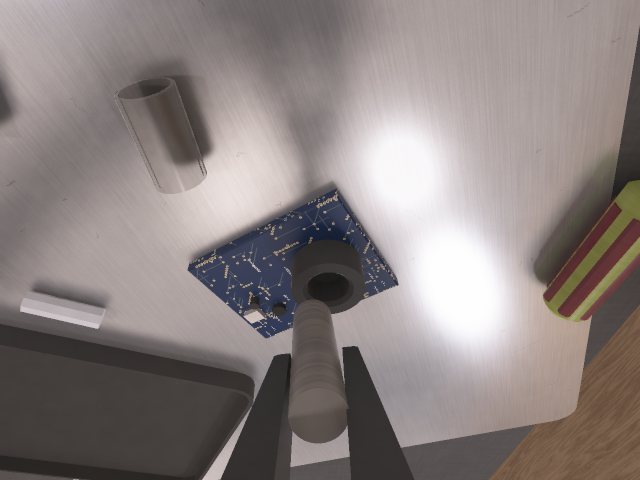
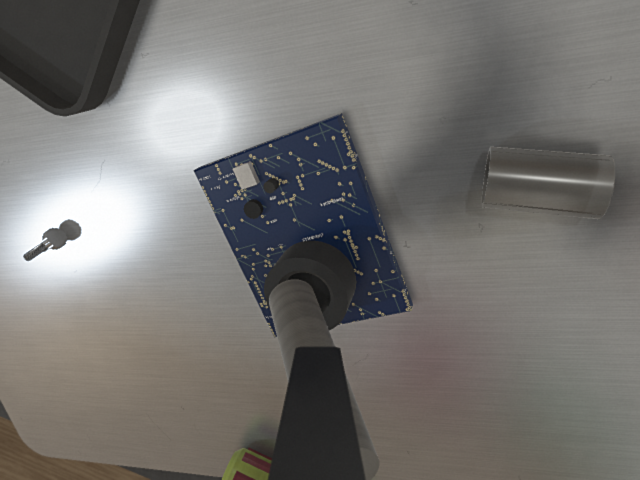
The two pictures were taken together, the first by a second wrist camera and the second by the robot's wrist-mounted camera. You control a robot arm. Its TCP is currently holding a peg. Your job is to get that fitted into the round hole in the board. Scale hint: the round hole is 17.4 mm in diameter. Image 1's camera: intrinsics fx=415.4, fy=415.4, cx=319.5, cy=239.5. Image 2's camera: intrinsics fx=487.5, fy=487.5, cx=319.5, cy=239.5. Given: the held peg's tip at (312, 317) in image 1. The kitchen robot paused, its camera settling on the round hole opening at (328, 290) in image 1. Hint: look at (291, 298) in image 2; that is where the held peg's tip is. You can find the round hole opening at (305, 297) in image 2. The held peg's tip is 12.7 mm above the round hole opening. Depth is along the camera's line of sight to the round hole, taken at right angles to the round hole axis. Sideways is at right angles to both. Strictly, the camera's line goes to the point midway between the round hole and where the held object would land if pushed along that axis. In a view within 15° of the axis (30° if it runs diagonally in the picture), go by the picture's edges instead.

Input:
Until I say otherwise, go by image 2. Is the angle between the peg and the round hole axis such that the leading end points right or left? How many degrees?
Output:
left, 28 degrees
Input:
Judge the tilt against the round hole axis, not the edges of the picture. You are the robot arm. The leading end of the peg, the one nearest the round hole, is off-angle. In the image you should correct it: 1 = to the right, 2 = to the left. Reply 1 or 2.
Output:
1
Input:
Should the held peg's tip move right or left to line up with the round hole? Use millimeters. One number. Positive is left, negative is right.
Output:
-3.4
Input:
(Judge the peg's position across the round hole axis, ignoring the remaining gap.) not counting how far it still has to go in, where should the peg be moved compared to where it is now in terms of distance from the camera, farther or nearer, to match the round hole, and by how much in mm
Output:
farther, 6.0 mm
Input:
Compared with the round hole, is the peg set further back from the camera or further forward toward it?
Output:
Further forward
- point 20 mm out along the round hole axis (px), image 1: (331, 330)
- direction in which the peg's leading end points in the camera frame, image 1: [-0.04, -0.19, 0.98]
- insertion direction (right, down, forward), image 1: [-0.04, -0.65, 0.76]
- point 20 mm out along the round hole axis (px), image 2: (285, 330)
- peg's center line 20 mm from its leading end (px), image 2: (304, 340)
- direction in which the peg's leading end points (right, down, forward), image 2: [-0.23, -0.48, 0.85]
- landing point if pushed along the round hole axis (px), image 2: (303, 279)
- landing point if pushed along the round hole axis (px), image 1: (311, 292)
